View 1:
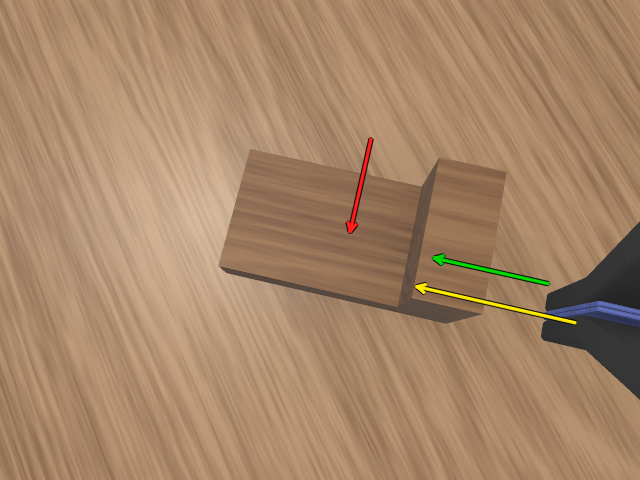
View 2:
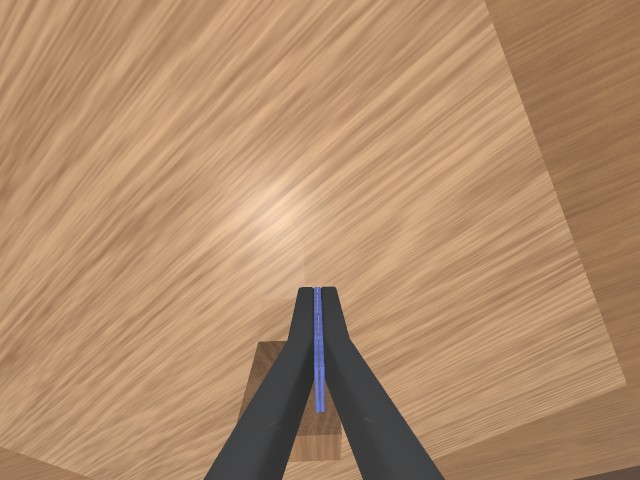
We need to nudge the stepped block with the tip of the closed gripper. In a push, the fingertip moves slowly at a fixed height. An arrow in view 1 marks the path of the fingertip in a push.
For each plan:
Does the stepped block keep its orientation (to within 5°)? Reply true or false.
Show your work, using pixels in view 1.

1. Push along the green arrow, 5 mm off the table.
Center of mass: (376, 238)
Path: (548, 283) to (434, 258)
The line of the push goes through the center of mass.
That leaves almost no lever to turn it.
Answer: true
